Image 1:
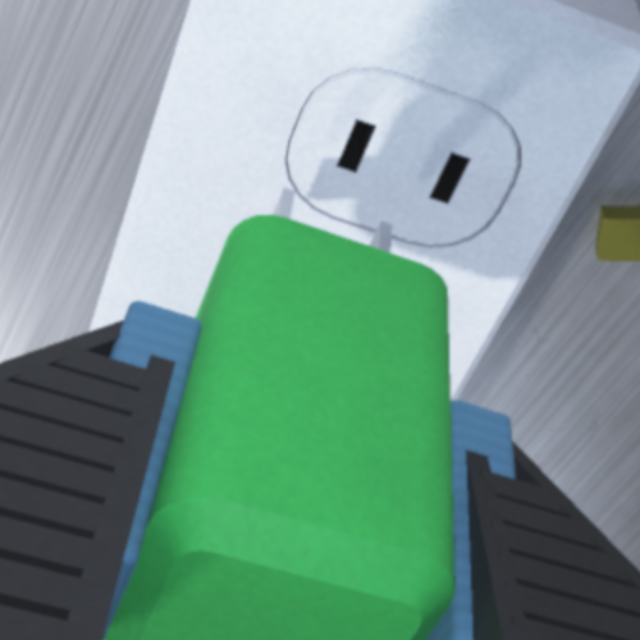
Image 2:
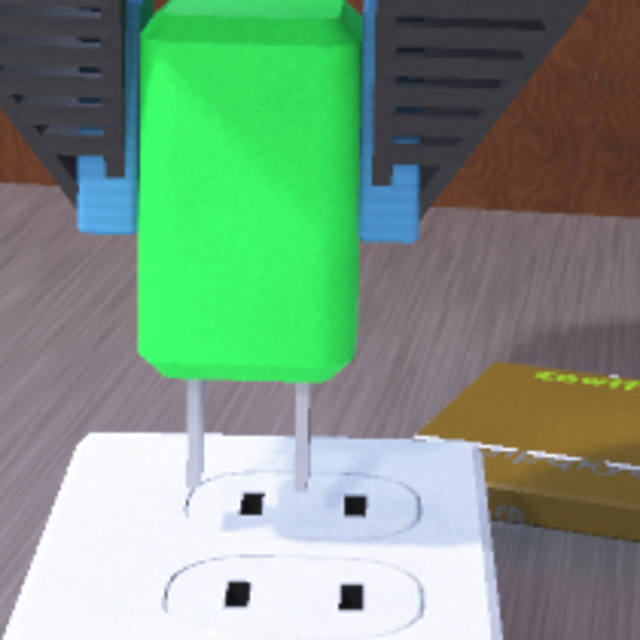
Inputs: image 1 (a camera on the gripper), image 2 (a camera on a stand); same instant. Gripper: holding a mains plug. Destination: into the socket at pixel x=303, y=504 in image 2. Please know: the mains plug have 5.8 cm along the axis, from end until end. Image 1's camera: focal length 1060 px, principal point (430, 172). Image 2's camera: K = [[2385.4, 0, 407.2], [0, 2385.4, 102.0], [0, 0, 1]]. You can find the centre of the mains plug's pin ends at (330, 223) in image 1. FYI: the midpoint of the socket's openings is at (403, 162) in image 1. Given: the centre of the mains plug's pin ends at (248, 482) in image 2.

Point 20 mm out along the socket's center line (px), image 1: (399, 258)
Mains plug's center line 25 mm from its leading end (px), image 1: (311, 361)
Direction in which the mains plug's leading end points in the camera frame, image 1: [0.00, -0.54, 0.84]
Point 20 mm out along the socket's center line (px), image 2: (307, 348)
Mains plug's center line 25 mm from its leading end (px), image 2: (251, 280)
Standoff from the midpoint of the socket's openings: 5.8 mm
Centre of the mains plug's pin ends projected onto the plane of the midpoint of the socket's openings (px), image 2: (247, 528)
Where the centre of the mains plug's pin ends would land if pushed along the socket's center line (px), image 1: (333, 197)
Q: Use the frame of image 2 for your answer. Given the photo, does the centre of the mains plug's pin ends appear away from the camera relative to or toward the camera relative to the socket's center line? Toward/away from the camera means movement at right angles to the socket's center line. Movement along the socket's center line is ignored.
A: Toward
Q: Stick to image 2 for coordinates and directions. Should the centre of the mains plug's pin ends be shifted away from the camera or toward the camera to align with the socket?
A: Away
